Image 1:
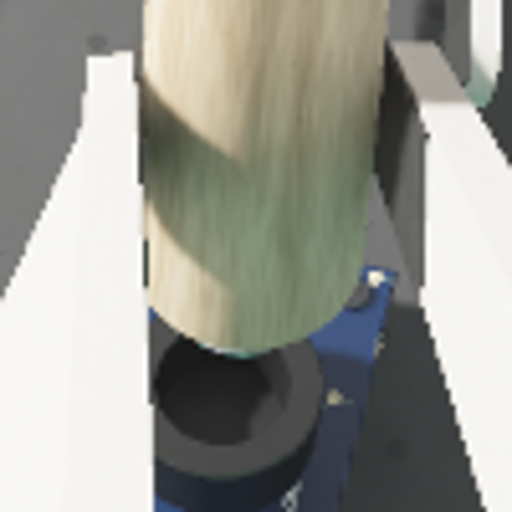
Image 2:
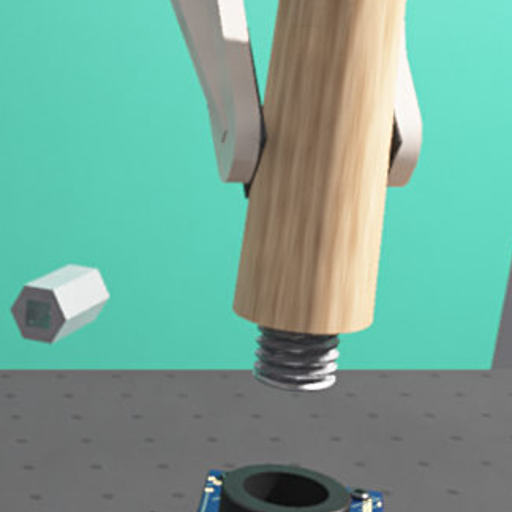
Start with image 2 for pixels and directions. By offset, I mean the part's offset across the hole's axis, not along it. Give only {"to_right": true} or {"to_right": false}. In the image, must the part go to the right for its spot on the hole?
{"to_right": true}
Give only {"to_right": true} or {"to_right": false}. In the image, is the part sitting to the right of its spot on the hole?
{"to_right": false}
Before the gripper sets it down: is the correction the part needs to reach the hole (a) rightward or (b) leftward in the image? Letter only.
a
